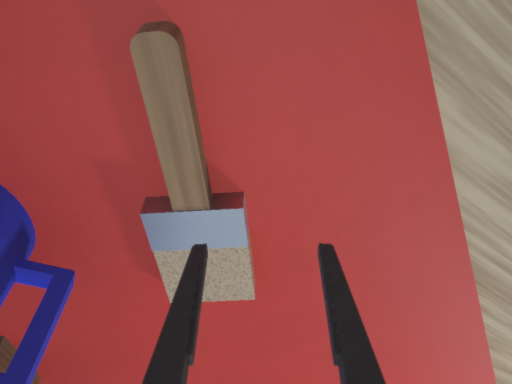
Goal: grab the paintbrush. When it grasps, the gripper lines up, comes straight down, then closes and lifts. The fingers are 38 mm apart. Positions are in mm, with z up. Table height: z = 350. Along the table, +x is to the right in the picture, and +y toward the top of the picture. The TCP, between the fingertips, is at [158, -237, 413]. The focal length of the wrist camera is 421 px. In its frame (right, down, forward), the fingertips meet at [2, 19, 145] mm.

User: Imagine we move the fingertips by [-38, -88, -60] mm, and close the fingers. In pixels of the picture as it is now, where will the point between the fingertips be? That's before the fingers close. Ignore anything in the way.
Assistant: [196, 278]

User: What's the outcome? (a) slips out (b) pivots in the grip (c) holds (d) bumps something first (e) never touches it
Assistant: d
